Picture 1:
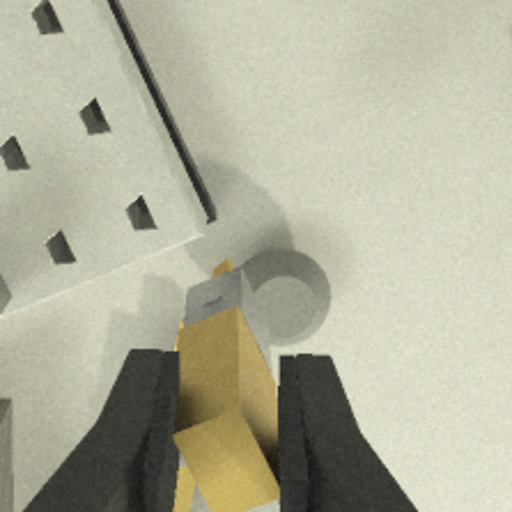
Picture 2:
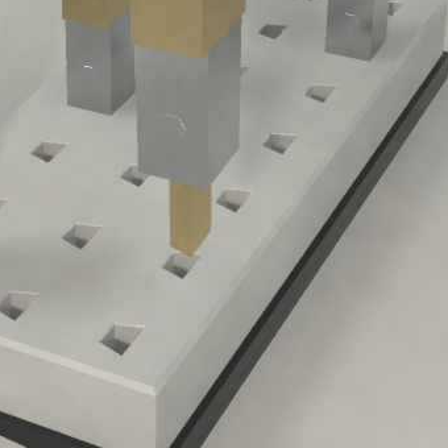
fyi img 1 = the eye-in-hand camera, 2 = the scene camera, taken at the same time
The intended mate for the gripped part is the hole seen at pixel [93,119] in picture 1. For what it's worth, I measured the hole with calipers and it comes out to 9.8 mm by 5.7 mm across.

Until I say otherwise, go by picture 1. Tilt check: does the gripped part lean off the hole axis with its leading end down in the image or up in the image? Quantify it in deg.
up, 2.0°
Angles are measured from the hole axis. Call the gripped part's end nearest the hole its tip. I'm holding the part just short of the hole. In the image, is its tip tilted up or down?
Up
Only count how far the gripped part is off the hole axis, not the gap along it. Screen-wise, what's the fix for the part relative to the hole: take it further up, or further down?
Take it further up on the screen.
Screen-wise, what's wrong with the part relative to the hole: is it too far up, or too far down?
It's too far down on the screen.
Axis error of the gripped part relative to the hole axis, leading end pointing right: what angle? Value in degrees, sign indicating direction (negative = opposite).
-1.0
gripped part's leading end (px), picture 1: x=227, y=275
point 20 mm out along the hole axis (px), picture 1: x=81, y=134
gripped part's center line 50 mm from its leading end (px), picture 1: x=227, y=376
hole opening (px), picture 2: x=180, y=262
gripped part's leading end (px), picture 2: x=188, y=241
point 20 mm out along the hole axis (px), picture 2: x=181, y=181
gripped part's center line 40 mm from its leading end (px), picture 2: x=189, y=37
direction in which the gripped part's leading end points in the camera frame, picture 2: [0.05, 0.88, 0.48]
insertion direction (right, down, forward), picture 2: [0.03, 0.89, 0.45]
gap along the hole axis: 36 mm
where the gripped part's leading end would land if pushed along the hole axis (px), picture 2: x=185, y=406
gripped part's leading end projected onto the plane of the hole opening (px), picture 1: x=229, y=230
